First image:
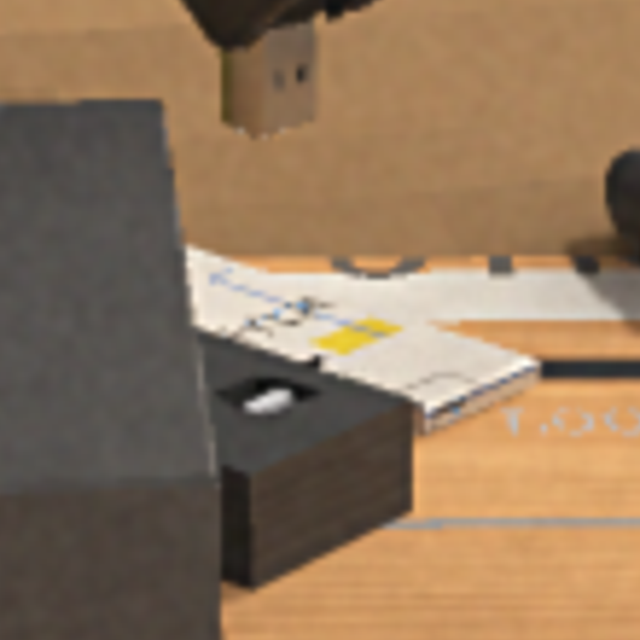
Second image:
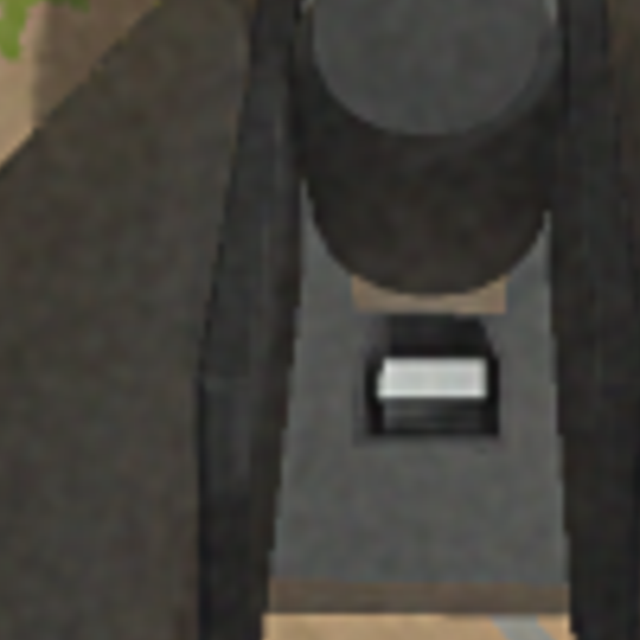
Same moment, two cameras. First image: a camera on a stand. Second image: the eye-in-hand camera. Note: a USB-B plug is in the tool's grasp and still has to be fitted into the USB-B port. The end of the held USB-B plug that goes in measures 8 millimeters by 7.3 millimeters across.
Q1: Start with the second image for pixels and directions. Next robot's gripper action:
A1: It's lined up and straight, so guide it straight in.
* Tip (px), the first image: (264, 123)
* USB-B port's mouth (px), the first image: (266, 394)
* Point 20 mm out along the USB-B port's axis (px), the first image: (264, 220)
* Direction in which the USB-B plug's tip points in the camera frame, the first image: [0.00, 0.91, 0.41]
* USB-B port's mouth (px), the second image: (432, 376)
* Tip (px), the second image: (431, 246)
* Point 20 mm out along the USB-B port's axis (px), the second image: (429, 295)
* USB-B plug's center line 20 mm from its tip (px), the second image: (428, 131)
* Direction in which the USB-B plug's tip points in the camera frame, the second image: [0.00, 0.40, 0.92]
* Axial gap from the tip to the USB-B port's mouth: 31 mm
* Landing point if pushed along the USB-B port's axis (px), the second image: (434, 377)
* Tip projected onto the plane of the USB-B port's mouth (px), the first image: (267, 394)
